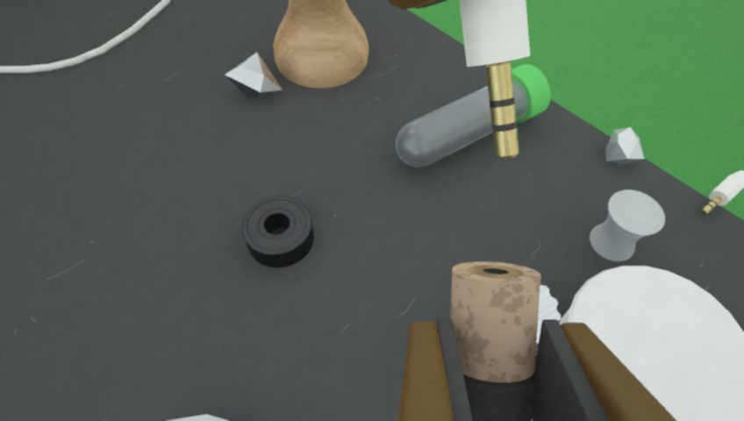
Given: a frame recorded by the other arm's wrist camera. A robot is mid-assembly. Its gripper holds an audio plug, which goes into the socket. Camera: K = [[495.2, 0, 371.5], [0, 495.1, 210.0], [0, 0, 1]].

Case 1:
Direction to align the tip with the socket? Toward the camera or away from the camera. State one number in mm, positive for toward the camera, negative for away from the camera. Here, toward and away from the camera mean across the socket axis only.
-1
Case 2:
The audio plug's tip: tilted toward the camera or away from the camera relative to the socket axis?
away
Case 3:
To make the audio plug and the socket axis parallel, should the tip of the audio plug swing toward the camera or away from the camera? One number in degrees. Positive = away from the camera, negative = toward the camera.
-12.8
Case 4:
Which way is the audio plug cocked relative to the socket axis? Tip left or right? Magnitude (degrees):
right, 8.3 deg
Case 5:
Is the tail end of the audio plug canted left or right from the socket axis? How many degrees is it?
left, 8.3 deg
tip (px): (507, 156)
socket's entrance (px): (495, 271)
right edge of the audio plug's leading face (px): (515, 155)
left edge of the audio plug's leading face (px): (498, 157)
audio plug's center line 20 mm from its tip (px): (493, 16)
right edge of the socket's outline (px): (508, 272)
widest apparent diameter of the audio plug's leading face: 17 px
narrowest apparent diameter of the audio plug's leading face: 4 px
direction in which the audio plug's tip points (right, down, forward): [0.18, 0.94, 0.29]
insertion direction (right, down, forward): [-0.02, 0.99, 0.12]
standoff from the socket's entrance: 18 mm
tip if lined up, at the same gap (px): (501, 156)
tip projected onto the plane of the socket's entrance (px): (500, 273)
